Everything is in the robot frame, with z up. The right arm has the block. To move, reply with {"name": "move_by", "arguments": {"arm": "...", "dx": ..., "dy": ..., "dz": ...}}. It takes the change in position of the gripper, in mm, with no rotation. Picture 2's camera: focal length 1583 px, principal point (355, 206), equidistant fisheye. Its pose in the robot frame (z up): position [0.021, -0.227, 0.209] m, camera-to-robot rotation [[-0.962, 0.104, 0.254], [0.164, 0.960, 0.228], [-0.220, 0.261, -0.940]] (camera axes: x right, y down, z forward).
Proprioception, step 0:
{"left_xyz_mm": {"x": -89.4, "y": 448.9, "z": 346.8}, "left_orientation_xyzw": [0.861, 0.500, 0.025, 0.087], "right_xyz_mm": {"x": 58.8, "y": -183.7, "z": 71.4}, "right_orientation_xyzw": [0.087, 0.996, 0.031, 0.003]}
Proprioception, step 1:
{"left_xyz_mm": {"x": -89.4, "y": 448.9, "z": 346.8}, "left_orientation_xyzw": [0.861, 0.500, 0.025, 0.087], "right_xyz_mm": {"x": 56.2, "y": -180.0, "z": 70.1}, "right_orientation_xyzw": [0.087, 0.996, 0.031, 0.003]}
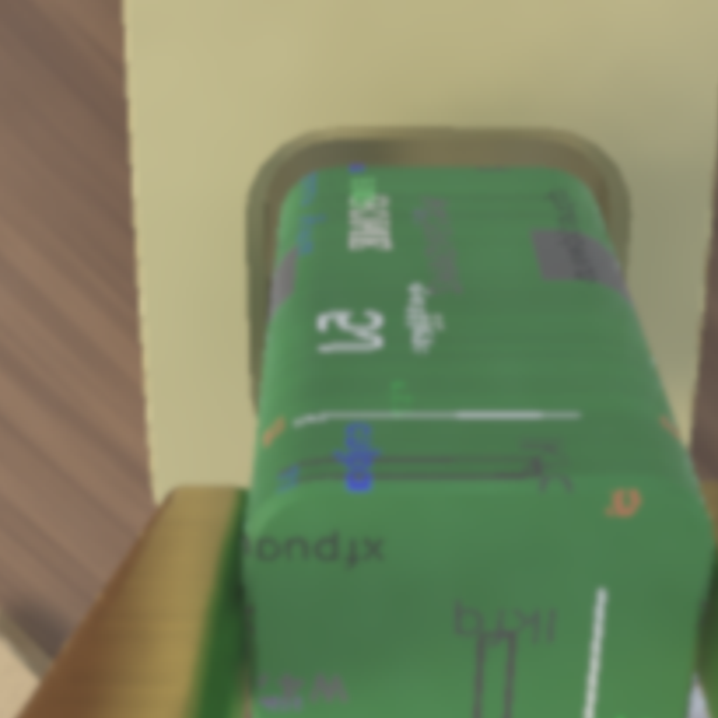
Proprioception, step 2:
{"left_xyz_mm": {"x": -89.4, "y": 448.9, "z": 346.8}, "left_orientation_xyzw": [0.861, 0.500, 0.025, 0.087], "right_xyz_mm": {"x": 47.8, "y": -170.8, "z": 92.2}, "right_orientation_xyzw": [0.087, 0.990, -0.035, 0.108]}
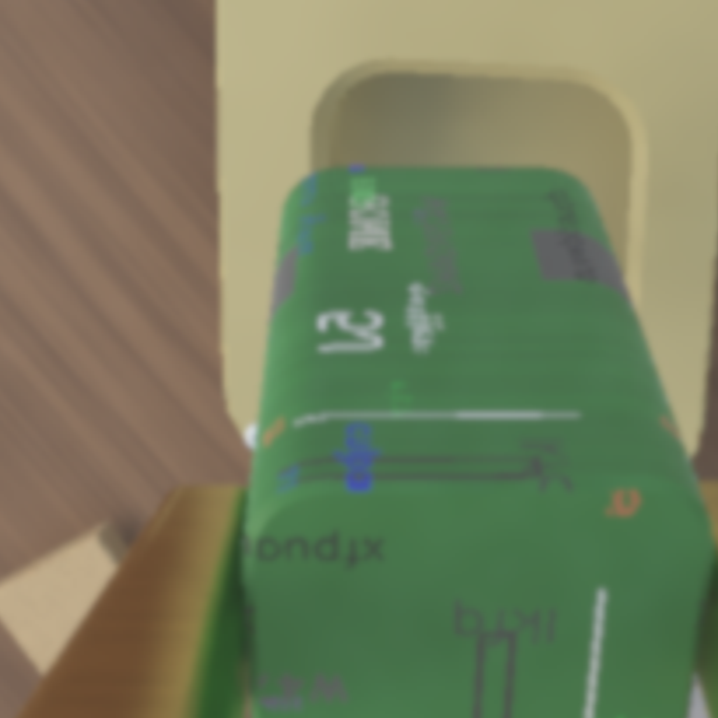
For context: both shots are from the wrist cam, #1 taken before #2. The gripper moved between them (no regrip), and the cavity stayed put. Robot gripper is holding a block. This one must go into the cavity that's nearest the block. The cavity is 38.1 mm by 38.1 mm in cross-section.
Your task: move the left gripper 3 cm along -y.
{"name": "move_by", "arguments": {"arm": "left", "dx": 0.0, "dy": -30.0, "dz": 0.0}}
